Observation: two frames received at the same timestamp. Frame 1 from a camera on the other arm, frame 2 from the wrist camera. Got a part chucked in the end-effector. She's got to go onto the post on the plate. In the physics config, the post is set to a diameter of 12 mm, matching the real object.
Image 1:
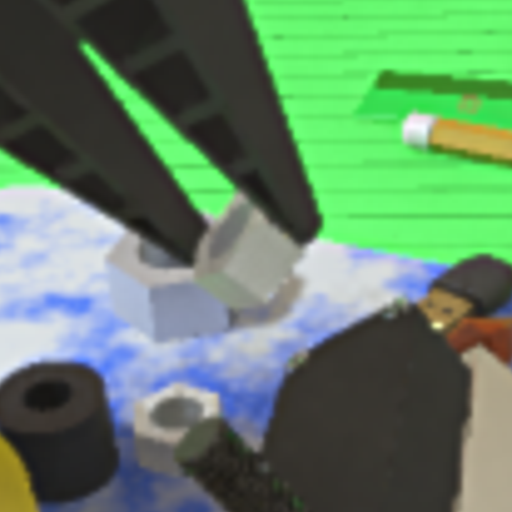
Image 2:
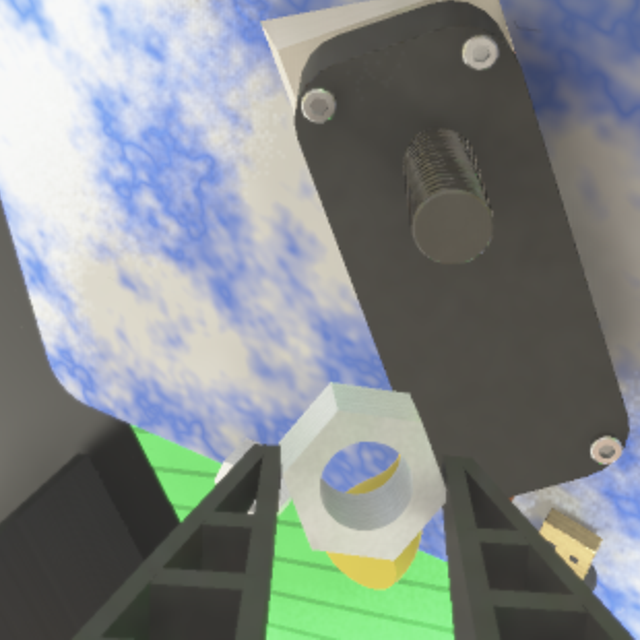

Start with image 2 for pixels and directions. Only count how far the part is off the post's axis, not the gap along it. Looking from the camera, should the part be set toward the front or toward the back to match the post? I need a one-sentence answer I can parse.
It should be set toward the front.
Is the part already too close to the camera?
No
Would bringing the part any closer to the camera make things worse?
No
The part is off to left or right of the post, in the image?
Left
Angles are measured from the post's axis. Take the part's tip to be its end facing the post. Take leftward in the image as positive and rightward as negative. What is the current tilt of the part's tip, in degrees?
8°
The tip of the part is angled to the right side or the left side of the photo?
It is angled to the left side.
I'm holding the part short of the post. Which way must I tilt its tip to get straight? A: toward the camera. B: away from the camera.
A
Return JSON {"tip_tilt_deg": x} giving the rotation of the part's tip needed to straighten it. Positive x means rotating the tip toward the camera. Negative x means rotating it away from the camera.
{"tip_tilt_deg": 10}
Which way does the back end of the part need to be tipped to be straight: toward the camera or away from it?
The back end needs to be tipped away from the camera.
